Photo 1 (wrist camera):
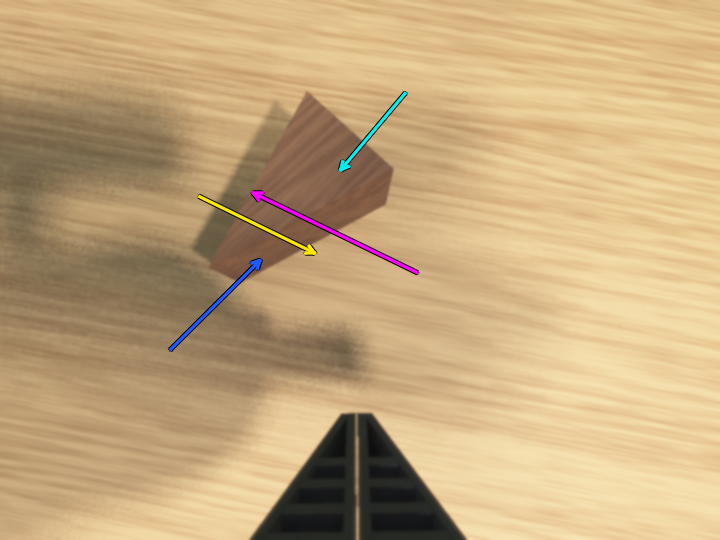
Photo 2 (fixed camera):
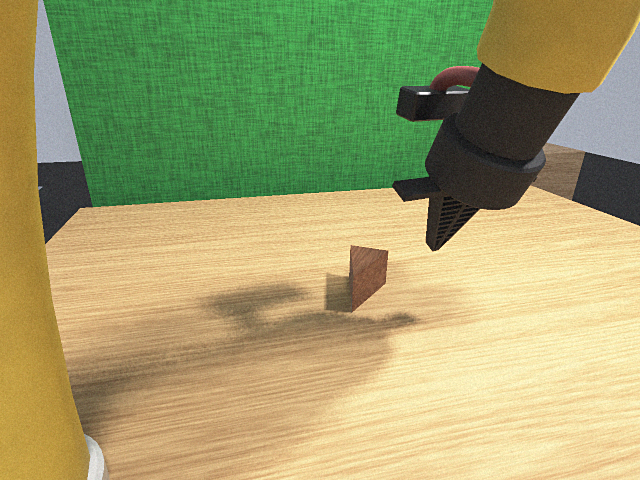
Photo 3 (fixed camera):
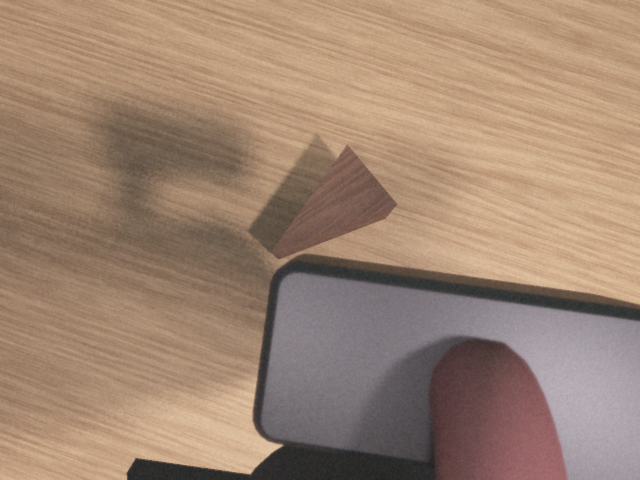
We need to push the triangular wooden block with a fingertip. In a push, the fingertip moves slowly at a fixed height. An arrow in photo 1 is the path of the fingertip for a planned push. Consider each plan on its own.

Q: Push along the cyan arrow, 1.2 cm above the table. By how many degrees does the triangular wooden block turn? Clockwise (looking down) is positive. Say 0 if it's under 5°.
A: 0

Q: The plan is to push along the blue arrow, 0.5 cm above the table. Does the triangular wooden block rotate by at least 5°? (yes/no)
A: no
